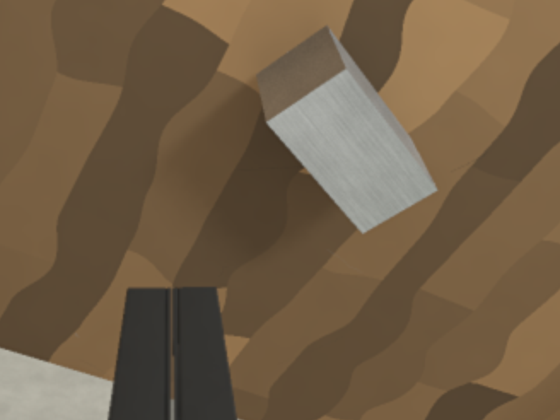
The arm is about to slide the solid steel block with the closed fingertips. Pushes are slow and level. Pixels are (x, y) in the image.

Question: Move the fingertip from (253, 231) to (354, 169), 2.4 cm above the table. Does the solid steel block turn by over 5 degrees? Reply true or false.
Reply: true
